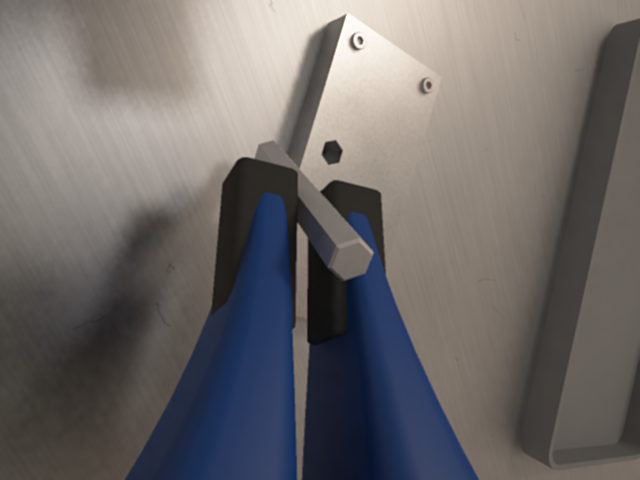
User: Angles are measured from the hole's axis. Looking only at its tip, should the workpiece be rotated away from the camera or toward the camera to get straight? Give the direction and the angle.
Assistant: Toward the camera, 14.3°
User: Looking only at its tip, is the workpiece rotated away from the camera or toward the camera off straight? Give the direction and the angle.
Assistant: Away from the camera, 14.3°
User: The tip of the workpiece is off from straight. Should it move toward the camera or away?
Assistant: toward
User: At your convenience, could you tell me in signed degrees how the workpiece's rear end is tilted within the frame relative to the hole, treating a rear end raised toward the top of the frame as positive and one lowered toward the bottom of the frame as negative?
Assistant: -17.1°
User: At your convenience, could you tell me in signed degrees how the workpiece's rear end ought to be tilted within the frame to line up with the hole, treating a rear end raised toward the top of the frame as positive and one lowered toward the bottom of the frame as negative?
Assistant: +17.1°
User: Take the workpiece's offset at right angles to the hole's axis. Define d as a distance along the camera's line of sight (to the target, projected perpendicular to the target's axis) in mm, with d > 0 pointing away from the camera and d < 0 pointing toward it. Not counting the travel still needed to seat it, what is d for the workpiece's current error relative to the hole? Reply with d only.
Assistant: -24.8
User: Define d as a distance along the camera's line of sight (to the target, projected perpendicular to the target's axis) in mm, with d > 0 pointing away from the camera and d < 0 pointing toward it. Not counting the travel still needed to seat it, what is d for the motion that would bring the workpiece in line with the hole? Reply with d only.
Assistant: 24.8
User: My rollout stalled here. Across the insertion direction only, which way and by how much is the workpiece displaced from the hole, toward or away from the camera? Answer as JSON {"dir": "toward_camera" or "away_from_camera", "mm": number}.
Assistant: {"dir": "toward_camera", "mm": 24.8}
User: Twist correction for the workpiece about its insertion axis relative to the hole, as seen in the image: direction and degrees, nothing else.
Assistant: clockwise 8.2°
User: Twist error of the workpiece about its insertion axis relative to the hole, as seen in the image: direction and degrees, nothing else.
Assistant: counterclockwise 8.2°
